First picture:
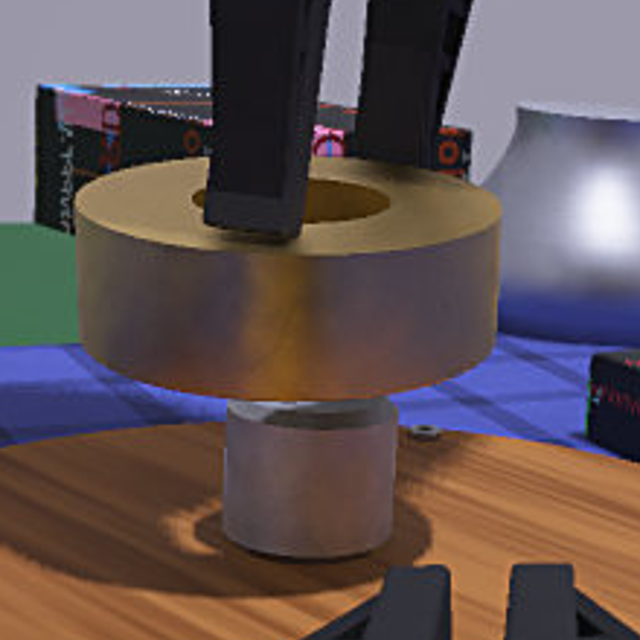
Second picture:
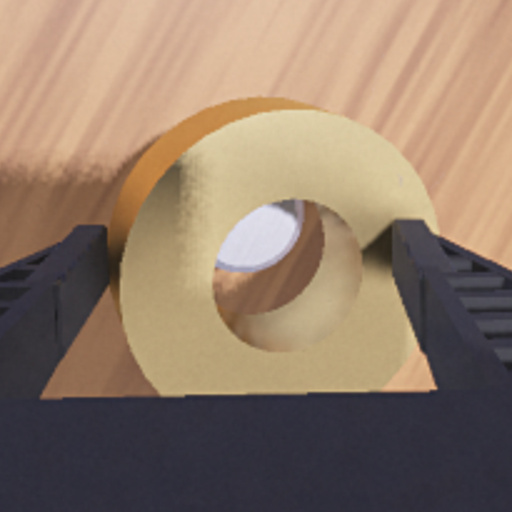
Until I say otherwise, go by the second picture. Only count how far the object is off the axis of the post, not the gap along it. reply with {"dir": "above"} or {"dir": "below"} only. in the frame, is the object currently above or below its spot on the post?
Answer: {"dir": "below"}

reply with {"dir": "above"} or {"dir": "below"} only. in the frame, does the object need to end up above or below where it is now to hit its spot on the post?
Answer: {"dir": "above"}

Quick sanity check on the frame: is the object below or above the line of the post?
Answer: Below

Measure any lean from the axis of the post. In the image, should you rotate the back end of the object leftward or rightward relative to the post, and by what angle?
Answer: Leftward, 6°

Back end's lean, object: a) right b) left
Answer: a
